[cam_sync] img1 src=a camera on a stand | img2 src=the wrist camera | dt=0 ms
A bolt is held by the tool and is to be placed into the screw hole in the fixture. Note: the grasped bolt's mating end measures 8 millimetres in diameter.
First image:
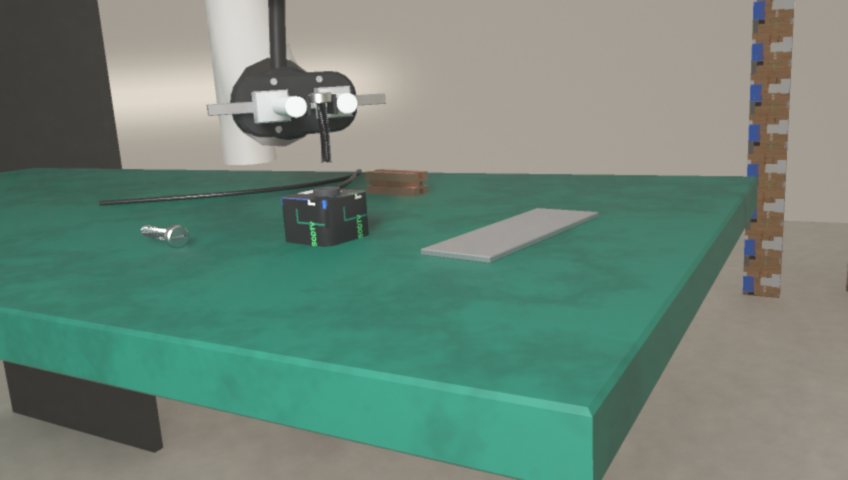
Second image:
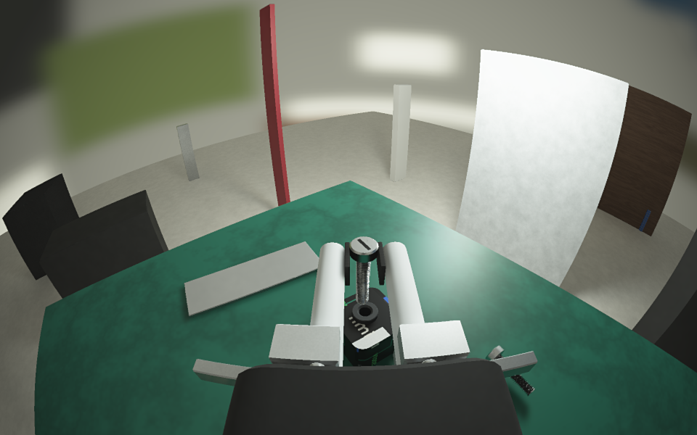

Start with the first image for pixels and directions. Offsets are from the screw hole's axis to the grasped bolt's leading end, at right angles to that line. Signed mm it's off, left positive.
-1 mm
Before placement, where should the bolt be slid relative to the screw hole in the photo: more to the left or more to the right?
It should be slid more to the left.
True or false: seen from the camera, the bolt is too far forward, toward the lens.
False
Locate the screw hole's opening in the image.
[326, 188]
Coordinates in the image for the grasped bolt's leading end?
[326, 162]
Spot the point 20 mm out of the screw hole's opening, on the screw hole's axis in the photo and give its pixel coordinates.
[323, 157]
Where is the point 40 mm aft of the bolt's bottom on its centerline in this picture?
[320, 101]
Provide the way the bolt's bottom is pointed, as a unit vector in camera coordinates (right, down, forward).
[0.07, 0.98, 0.18]
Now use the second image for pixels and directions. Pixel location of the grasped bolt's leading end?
[362, 300]
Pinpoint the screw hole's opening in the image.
[365, 310]
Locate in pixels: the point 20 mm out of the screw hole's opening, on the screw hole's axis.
[365, 290]
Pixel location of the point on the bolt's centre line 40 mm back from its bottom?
[363, 252]
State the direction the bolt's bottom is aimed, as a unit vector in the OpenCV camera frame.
[0.01, 0.83, 0.56]
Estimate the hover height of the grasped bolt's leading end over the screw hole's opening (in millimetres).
16 mm
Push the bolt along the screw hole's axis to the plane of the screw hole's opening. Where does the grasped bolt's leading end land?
[361, 316]
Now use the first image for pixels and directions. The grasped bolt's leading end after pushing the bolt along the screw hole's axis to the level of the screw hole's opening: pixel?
[328, 187]
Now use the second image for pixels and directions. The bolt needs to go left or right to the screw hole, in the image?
Right
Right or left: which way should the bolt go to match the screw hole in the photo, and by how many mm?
Right, 2 mm
